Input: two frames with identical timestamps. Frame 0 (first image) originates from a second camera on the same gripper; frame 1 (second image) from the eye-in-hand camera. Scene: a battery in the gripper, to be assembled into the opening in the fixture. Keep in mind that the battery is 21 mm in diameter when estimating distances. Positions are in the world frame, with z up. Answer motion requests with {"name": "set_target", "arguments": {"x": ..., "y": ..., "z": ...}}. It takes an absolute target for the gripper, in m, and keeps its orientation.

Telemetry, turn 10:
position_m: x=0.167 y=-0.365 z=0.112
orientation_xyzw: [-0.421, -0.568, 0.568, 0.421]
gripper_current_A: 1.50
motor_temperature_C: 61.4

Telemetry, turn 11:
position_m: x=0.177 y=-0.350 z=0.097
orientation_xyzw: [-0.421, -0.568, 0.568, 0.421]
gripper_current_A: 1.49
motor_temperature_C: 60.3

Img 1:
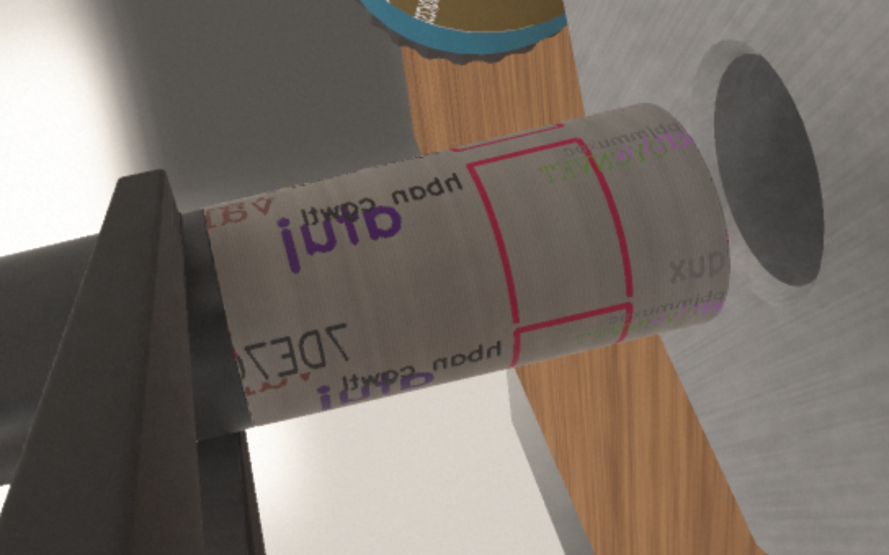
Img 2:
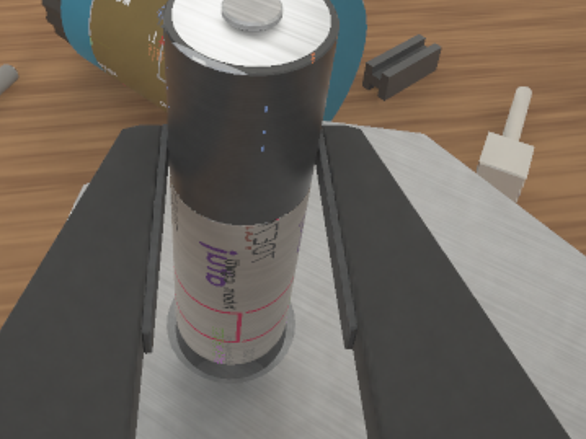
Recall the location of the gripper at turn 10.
x=0.167 y=-0.365 z=0.112

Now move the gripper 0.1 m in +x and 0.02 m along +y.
{"name": "set_target", "arguments": {"x": 0.277, "y": -0.330, "z": 0.097}}

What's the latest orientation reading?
[-0.421, -0.568, 0.568, 0.421]
